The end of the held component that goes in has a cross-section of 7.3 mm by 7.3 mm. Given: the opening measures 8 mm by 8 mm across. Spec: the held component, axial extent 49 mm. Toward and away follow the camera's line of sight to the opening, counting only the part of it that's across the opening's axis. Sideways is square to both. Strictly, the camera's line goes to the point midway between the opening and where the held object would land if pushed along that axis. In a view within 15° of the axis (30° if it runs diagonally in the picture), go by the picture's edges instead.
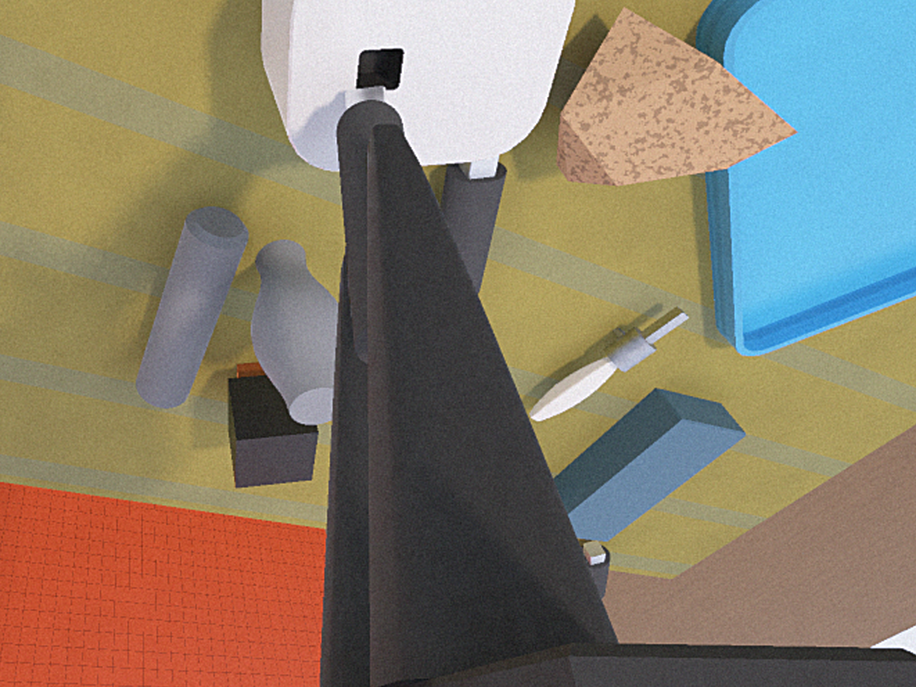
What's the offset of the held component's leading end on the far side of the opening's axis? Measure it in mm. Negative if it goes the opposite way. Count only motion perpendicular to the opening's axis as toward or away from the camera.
+2.8
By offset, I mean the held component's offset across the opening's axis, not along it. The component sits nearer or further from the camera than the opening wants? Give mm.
Further, 2.8 mm.
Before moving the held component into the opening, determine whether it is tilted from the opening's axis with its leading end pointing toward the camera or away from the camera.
toward
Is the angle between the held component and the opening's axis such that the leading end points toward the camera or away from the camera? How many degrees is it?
toward, 9°
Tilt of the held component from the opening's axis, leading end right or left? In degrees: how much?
right, 15°
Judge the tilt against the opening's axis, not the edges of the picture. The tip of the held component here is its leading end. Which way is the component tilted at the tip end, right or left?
Right
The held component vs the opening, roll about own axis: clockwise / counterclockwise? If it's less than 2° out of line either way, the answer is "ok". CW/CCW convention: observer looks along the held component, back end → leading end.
counterclockwise
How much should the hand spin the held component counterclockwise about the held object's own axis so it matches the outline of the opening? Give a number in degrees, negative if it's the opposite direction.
-12
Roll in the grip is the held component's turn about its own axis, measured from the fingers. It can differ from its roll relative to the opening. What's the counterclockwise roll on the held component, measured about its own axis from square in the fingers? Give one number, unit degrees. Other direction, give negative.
+12
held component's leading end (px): [365, 102]
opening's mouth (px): [379, 70]
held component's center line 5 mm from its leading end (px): [368, 121]
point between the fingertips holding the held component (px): [366, 204]
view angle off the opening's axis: 31°
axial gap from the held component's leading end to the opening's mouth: 2.1 mm
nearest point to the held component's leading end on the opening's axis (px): [382, 75]
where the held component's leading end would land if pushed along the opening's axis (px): [362, 96]
